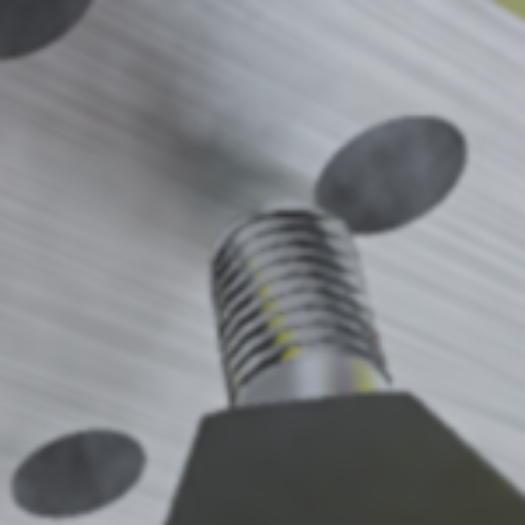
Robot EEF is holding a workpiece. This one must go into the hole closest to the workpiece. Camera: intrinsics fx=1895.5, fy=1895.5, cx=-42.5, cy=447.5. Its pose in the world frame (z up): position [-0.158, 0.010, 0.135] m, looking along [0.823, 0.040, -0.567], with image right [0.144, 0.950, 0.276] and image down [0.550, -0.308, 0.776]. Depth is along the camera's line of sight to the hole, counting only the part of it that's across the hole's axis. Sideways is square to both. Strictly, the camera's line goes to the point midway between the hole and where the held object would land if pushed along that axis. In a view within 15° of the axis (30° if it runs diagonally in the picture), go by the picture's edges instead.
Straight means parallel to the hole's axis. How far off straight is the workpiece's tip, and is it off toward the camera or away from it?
13°, away from the camera
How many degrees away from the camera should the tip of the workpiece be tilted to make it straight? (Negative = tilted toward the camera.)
-13°
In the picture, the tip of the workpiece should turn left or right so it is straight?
left
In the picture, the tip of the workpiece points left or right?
right
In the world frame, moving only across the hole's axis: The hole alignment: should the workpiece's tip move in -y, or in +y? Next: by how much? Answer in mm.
+y, 10.4 mm
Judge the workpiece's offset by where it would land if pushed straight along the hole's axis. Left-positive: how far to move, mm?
-10.3 mm
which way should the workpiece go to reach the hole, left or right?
right
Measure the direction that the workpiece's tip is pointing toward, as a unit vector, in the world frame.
[0.22, 0.24, -0.94]
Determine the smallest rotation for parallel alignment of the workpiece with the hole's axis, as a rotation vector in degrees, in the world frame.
[-11, 10, 0]
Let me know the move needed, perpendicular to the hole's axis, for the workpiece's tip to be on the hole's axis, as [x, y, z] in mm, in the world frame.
[-1.1, 10.4, 0.5]
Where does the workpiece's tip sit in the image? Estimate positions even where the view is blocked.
(281, 259)
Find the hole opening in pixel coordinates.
(390, 177)
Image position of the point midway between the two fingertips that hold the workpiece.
(309, 519)
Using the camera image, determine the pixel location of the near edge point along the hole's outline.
(368, 128)
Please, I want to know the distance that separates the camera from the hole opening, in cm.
15.6 cm
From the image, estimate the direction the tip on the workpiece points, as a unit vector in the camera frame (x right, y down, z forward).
[0.00, -0.68, 0.73]
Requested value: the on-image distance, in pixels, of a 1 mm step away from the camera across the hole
8.2
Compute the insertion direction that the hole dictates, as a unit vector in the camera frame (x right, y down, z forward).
[-0.22, -0.76, 0.61]
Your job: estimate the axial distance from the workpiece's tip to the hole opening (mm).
4.2 mm
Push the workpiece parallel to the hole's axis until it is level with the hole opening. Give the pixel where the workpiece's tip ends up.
(264, 222)
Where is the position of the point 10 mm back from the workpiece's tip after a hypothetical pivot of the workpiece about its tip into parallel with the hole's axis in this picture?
(324, 352)
